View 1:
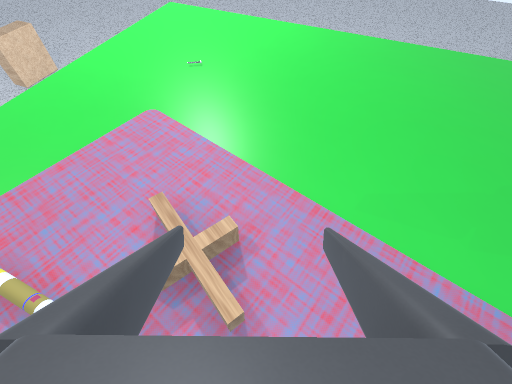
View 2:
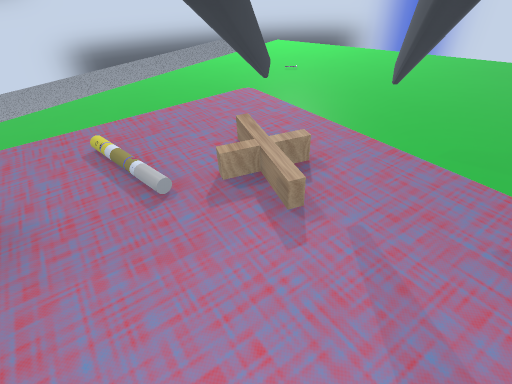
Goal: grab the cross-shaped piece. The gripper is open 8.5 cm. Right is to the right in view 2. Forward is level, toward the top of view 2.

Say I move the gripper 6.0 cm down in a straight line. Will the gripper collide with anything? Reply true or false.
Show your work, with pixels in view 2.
Path of the gripper's tip: (327, 71) to (320, 147)
Height above the table: 10.3 cm to 4.3 cm
Nothing is in the way.
Answer: false
